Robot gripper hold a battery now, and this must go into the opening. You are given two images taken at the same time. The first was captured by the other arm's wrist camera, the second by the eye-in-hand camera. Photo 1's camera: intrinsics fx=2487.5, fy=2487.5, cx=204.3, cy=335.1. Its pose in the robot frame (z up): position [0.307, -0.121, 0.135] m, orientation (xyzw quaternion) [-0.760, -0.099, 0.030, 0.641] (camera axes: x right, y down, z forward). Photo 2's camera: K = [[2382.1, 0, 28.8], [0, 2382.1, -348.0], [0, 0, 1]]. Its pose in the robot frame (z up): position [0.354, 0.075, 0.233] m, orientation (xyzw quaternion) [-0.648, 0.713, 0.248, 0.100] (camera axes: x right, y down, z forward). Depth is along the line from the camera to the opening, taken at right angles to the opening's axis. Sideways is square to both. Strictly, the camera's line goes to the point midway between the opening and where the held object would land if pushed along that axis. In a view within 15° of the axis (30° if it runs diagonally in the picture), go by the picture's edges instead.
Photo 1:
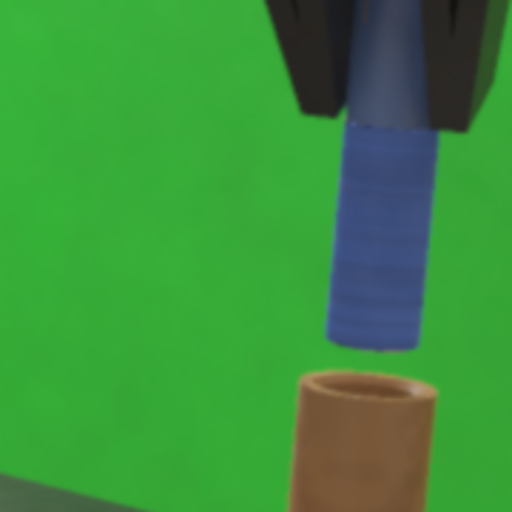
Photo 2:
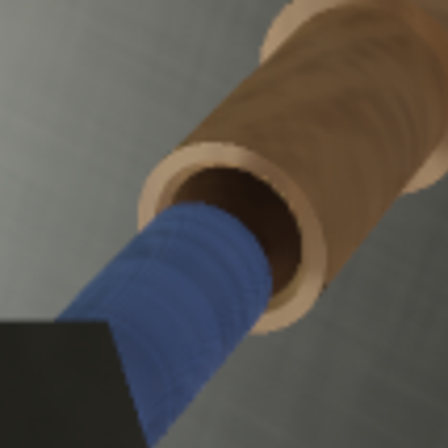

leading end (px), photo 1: [371, 344]
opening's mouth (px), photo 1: [368, 385]
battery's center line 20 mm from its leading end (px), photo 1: [388, 164]
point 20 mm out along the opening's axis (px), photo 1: [385, 207]
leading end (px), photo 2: [207, 267]
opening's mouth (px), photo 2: [230, 238]
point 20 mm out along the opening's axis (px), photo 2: [115, 366]
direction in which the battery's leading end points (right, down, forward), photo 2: [0.46, -0.22, 0.86]
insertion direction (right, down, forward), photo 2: [0.46, -0.22, 0.86]
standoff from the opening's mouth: 4.7 mm
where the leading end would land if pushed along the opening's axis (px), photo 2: [232, 239]
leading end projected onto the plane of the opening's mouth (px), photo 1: [367, 385]
